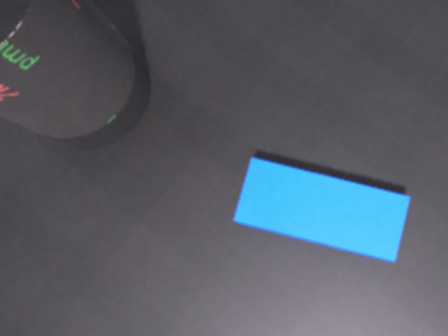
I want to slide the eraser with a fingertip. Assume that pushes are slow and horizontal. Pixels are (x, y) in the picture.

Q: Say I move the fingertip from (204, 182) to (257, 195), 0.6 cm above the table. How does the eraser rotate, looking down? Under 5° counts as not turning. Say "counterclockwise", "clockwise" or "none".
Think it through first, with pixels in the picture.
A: In the picture, it goes mostly right.
The center of mass is at (322, 211).
The push's line passes through the center of mass.
Pushing right, through the center of mass, slides it with almost no turn.
Answer: none
